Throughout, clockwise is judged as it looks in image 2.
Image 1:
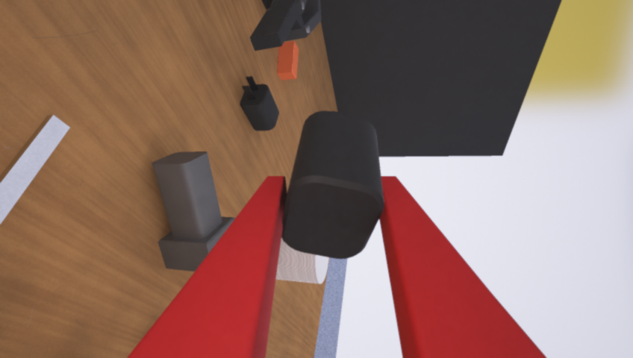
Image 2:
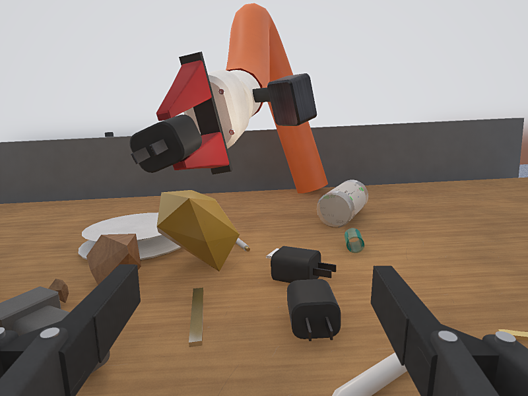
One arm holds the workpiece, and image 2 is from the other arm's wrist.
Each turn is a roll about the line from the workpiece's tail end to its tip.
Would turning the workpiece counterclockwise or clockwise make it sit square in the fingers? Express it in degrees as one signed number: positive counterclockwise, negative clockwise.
-12
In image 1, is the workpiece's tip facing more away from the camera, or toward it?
Away
